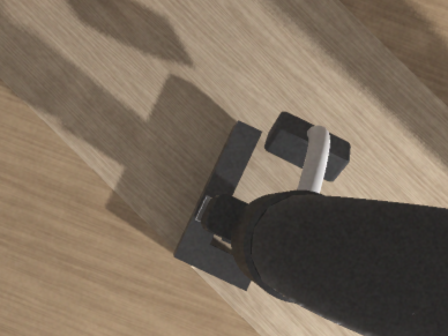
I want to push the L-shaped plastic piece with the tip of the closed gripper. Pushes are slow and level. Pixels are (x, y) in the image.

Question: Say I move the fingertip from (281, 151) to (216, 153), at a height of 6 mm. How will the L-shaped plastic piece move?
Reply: It slides, and turns counterclockwise by about 30° (seen from above).

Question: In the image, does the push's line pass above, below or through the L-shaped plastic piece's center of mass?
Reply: Above it

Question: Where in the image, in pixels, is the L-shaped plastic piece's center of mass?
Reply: (218, 213)

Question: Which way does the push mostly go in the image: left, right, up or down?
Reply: left
